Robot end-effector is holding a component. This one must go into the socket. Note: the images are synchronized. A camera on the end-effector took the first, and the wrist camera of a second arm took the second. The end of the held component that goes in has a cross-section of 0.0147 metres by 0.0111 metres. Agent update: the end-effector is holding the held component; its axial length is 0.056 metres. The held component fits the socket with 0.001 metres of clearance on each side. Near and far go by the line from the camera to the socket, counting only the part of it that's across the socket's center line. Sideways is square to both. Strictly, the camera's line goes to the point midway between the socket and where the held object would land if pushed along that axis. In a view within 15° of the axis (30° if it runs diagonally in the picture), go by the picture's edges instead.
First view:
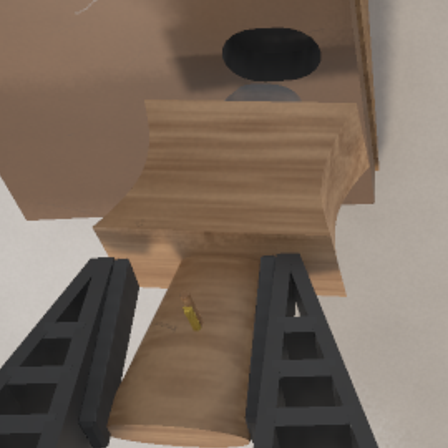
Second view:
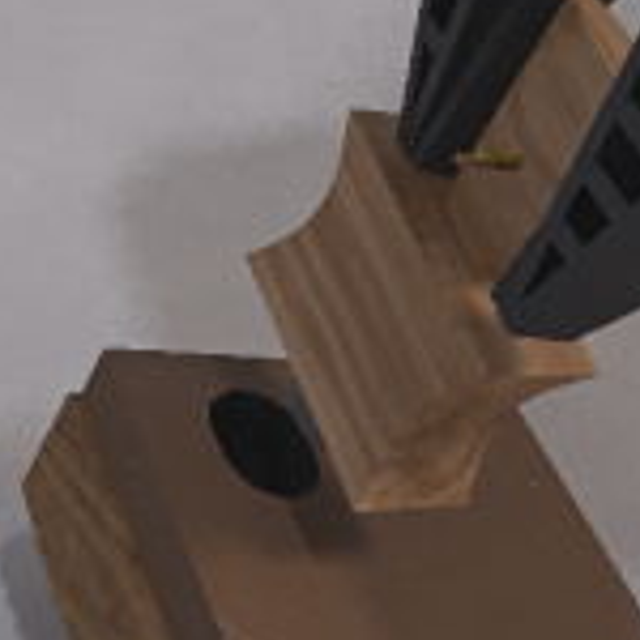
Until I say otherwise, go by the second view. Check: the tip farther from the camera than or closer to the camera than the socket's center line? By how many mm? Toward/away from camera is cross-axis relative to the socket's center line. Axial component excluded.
farther, 3 mm

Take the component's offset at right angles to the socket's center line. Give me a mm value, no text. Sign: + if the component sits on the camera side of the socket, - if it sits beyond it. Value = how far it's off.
-3

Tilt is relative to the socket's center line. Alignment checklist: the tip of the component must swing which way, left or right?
right

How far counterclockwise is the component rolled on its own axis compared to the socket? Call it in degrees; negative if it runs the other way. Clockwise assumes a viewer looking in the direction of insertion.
3

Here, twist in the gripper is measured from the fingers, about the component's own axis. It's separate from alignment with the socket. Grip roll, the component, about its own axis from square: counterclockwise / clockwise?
counterclockwise

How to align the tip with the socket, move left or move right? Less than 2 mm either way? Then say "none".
left

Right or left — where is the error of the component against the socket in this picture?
Right

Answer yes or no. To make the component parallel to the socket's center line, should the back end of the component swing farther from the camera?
yes

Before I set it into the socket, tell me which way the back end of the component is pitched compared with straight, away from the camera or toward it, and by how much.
Toward the camera by 6°

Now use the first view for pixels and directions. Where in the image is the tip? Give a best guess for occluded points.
[268, 101]

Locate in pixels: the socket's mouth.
[271, 55]

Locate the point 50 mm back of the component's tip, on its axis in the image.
[187, 387]

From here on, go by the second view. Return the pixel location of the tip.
[323, 411]

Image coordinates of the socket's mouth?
[264, 442]

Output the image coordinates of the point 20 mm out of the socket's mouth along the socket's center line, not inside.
[343, 322]

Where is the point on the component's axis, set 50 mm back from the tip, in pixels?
[583, 109]

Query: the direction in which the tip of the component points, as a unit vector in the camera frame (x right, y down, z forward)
[-0.46, 0.59, 0.67]

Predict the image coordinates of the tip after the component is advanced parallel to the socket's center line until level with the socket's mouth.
[298, 448]

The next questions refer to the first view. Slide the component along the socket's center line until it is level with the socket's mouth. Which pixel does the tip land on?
[271, 73]
